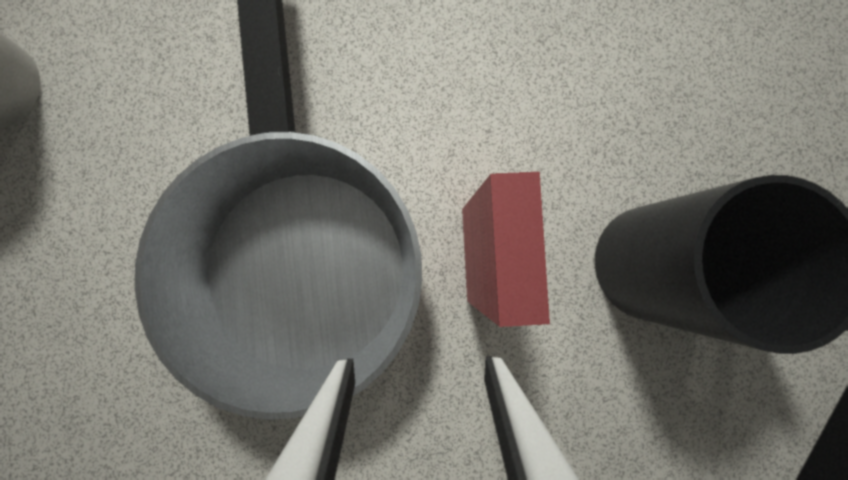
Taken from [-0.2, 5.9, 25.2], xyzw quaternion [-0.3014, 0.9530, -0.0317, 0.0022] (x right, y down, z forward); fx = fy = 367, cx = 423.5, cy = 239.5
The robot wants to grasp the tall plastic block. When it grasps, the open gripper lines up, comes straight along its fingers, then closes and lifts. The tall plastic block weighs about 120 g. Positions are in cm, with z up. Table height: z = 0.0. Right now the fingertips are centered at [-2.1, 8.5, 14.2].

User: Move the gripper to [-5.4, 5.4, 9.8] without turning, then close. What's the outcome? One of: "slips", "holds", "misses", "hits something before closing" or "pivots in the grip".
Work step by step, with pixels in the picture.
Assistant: Open fingertips: [480, 323] and [571, 322]
Their height above the table: 9.8 cm
Way in: clear.
The fingers overlap it by 0.3 cm from their tips.
Width at the pads: 2.0 cm
Once gripped, the pads press on it head-on.
Weight: about 120 g
Center of mass: [494, 251]
The pads can hold that.
Answer: holds

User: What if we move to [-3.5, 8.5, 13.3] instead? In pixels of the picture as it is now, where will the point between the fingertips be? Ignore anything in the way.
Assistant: [455, 385]

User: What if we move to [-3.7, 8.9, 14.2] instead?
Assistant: [456, 413]
